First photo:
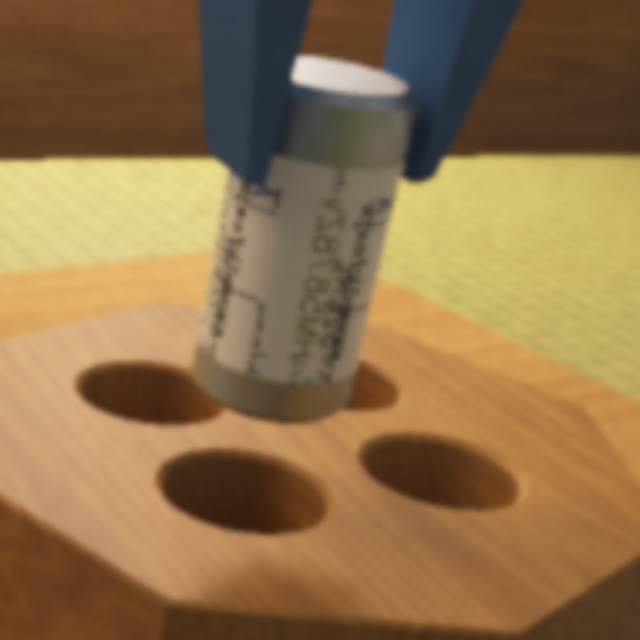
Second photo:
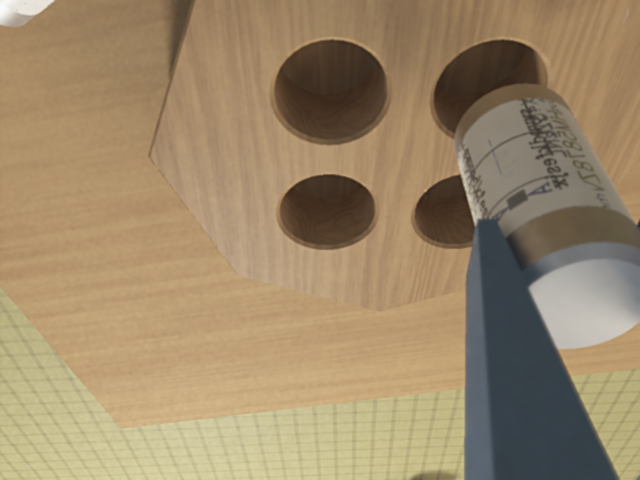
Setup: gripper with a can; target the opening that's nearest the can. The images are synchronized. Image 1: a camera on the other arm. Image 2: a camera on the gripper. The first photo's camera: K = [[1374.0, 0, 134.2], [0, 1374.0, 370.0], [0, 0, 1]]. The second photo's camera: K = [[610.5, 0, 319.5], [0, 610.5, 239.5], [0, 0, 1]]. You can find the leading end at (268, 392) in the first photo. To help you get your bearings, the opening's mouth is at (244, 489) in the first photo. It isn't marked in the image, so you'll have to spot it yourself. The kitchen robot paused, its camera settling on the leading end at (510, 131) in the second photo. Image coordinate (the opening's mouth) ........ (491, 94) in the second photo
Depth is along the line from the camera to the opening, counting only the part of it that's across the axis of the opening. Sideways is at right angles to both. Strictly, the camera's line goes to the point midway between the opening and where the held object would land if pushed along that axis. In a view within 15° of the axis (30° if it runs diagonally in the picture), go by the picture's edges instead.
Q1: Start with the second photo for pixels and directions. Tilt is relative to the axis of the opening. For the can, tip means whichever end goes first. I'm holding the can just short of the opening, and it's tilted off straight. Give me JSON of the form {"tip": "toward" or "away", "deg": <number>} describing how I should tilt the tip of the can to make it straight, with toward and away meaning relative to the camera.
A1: {"tip": "toward", "deg": 2}
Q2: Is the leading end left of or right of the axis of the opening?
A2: Right
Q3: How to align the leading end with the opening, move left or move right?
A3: Left
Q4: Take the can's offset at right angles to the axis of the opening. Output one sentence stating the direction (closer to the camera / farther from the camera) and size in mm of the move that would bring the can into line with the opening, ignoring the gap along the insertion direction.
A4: Move it 2 mm farther from the camera.
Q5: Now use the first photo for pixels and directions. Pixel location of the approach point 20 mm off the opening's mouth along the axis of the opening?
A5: (260, 391)
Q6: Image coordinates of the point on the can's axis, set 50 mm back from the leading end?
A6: (323, 121)
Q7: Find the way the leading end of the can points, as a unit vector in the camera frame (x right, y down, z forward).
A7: [-0.15, 0.90, 0.41]
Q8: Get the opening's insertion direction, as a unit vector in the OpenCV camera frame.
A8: [-0.11, 0.92, 0.39]
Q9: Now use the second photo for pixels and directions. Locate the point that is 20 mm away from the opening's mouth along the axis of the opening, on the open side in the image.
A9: (508, 137)
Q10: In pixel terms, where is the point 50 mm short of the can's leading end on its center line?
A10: (570, 276)
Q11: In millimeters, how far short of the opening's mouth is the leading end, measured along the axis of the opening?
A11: 21 mm
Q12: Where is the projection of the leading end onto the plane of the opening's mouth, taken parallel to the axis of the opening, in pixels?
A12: (491, 87)
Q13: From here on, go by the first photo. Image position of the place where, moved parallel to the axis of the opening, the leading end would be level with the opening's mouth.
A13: (251, 494)
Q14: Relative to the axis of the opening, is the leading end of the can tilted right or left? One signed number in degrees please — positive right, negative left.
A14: -2
